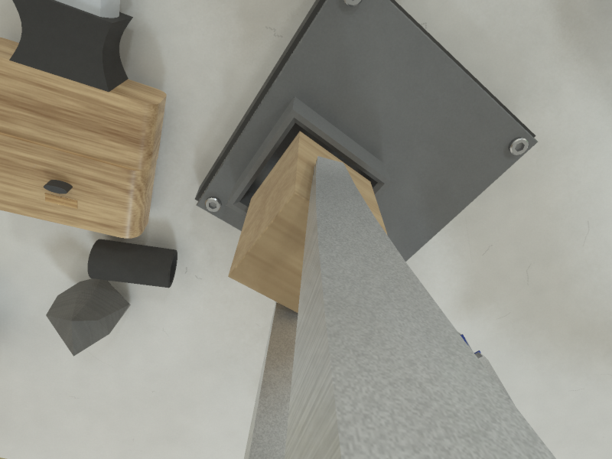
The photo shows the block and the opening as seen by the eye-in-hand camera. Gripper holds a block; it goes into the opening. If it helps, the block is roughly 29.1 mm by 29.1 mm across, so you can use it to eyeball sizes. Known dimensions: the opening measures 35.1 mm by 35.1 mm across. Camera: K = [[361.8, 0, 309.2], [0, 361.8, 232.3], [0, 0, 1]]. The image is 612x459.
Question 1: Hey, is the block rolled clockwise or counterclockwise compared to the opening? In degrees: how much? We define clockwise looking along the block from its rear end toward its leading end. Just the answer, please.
0°
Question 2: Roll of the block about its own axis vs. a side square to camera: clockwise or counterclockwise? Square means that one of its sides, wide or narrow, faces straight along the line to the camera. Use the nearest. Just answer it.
Clockwise
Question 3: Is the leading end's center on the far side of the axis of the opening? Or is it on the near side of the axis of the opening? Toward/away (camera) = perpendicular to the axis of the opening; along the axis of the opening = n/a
Near side
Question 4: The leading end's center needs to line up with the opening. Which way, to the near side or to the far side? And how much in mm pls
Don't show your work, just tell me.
Far side, 2.7 mm
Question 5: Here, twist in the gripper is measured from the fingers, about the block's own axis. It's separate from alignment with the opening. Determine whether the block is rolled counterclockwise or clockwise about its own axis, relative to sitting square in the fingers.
Clockwise
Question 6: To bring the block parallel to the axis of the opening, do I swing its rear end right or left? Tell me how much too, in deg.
0°
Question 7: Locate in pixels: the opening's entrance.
(307, 194)
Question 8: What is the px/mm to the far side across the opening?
2.6
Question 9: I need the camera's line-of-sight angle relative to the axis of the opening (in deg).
27°
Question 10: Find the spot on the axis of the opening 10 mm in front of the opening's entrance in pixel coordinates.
(307, 208)
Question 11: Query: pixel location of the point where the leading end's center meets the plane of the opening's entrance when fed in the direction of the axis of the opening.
(310, 187)
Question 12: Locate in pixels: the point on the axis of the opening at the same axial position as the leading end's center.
(307, 196)
